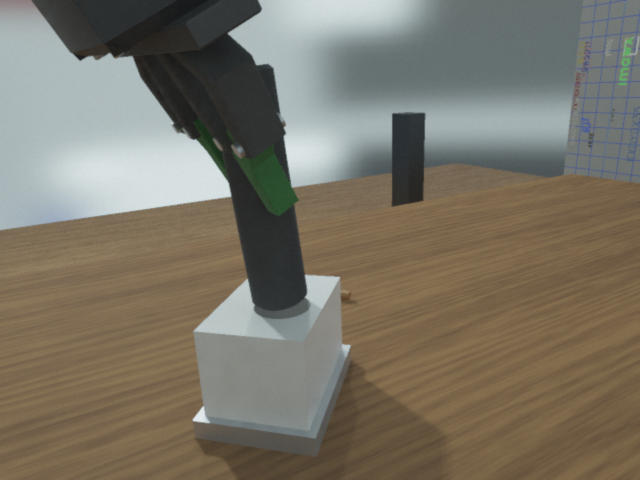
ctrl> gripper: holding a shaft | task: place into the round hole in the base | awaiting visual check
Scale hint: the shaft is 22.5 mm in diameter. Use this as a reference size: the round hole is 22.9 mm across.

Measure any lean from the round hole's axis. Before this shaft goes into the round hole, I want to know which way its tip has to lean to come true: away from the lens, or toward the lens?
Toward the lens

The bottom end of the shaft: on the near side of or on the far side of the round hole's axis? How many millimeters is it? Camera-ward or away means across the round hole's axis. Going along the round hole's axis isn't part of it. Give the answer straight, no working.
1.0 mm to the far side

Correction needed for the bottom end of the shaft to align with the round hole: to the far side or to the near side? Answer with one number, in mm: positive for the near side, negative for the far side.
1.0

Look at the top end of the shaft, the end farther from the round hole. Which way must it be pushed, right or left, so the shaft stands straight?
Right

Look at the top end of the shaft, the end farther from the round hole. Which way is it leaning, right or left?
Left

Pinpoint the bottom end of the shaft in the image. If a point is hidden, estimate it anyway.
[280, 298]

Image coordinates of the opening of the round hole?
[282, 305]

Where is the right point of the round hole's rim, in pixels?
[310, 303]

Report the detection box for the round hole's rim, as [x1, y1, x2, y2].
[253, 294, 310, 319]

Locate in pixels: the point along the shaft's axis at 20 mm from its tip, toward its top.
[272, 252]

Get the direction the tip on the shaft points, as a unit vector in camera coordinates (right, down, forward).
[0.13, 0.93, 0.36]

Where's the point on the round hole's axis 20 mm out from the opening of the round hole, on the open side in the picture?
[278, 259]

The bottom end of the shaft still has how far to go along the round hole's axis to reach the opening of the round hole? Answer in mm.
2.8 mm

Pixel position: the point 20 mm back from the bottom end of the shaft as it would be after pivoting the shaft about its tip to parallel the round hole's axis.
[277, 251]

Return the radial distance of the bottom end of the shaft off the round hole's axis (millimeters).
1.2
